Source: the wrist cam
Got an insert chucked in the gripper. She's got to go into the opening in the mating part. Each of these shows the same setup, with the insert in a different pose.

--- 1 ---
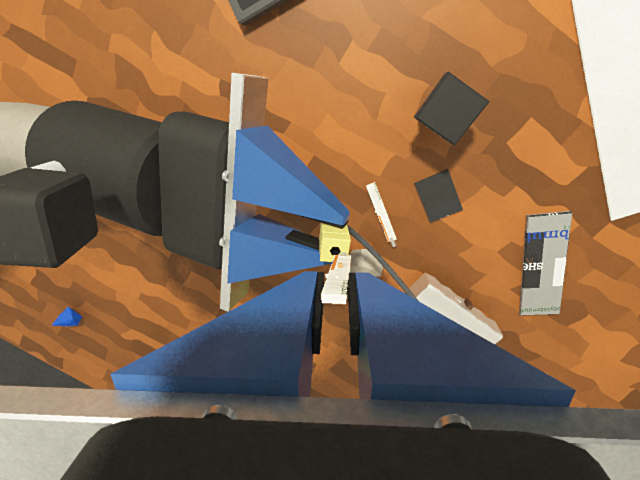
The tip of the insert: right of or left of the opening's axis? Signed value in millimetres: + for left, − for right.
-3

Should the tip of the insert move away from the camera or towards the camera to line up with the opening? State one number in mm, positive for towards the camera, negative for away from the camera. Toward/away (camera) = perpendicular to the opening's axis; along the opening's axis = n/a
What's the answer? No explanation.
2

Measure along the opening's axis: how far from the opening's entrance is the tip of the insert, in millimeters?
1 mm

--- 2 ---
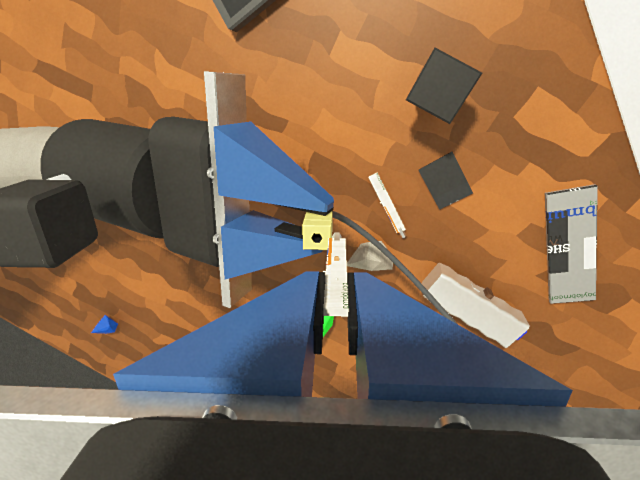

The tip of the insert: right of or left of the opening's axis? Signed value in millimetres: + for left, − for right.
-8

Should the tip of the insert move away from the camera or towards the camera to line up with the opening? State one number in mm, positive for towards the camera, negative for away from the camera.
-2

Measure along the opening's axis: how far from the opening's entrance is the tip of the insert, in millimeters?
0 mm

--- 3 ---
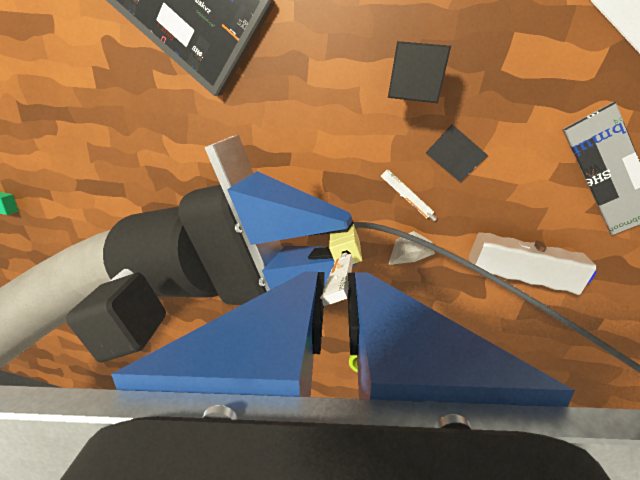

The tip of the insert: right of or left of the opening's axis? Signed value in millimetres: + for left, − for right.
0

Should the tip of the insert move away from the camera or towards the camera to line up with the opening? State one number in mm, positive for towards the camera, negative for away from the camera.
-3

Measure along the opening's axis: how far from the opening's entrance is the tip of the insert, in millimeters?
8 mm
